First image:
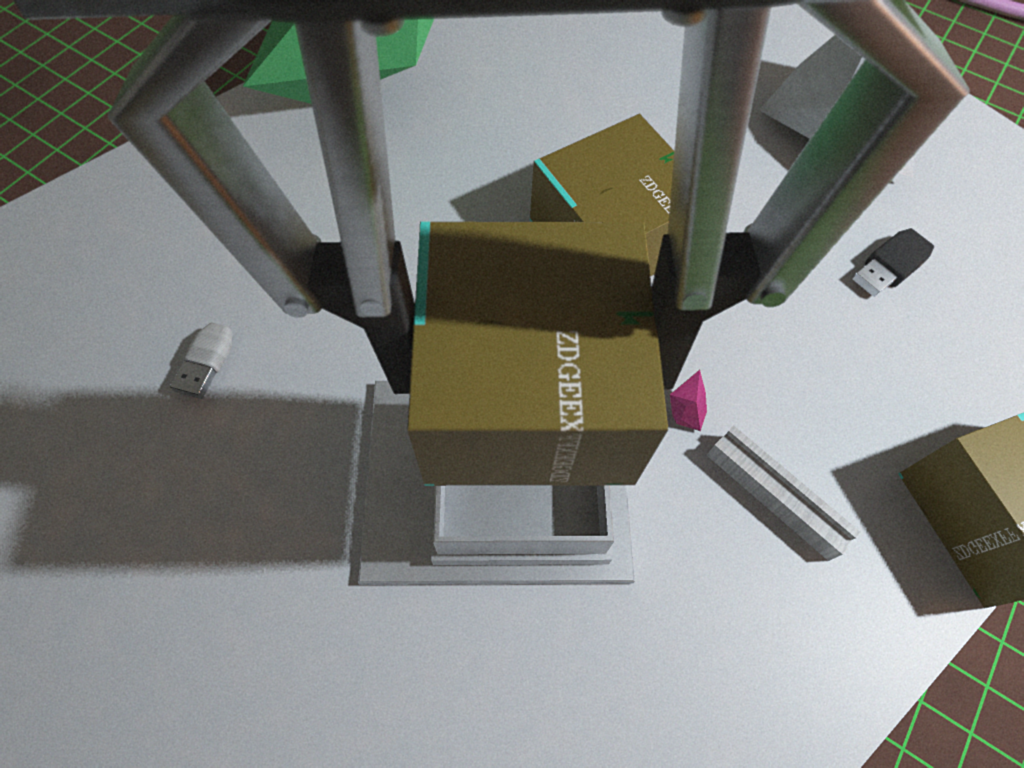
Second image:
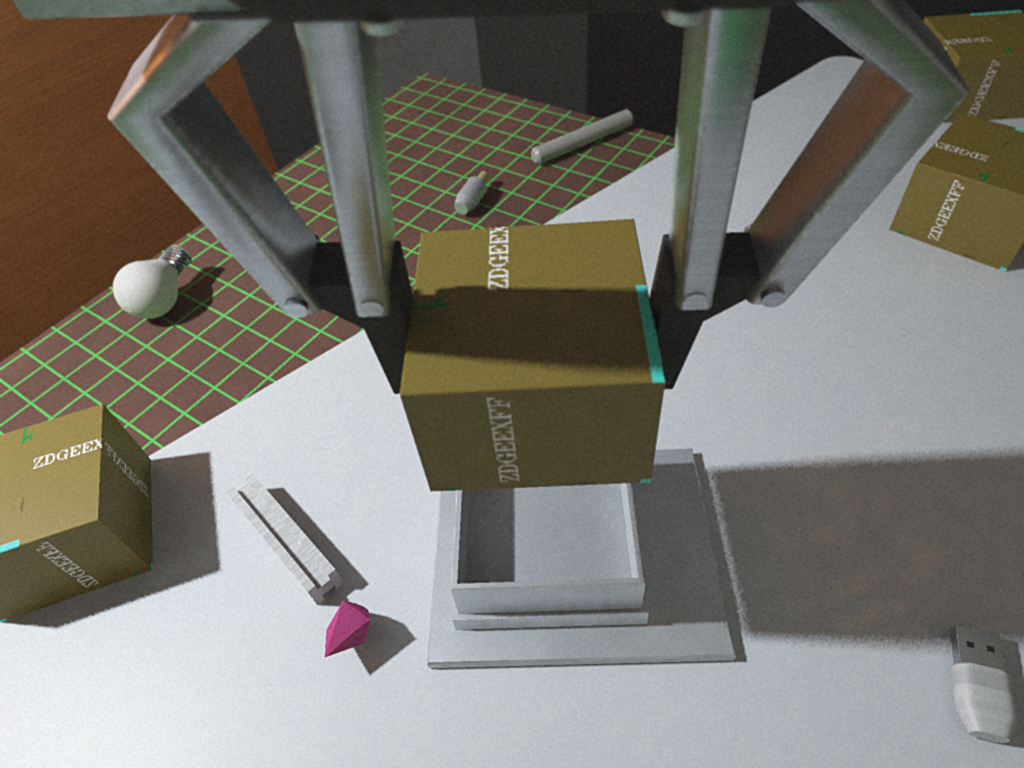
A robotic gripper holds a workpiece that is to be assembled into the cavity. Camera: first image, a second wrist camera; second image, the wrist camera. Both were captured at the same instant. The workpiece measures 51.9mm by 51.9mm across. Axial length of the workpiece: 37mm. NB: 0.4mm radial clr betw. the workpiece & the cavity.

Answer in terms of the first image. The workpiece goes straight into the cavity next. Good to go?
Yes. It's lined up and straight, so slide it straight in.
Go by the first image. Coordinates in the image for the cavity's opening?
(522, 456)
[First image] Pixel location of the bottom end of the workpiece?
(528, 390)
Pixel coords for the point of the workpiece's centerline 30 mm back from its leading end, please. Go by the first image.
(533, 333)
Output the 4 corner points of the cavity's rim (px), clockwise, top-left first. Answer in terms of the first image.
(444, 384), (597, 384), (607, 535), (439, 536)
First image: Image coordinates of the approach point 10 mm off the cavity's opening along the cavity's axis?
(523, 445)
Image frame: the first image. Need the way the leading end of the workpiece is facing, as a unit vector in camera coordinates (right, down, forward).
[-0.02, 0.43, 0.90]
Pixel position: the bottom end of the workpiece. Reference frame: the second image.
(536, 402)
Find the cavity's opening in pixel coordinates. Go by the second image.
(543, 501)
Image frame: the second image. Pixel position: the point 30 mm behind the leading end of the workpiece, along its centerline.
(530, 318)
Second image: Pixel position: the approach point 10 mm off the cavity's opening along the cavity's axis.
(542, 484)
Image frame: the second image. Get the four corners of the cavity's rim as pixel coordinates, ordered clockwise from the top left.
(464, 438), (619, 430), (638, 577), (457, 583)
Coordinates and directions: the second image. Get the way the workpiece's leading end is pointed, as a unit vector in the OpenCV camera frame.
[0.08, 0.64, 0.76]
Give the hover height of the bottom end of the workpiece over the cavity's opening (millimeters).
50.3 mm
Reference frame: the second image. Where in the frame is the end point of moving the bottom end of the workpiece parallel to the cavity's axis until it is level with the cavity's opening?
(544, 501)
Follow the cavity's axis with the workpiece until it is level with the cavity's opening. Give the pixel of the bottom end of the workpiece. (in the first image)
(521, 456)
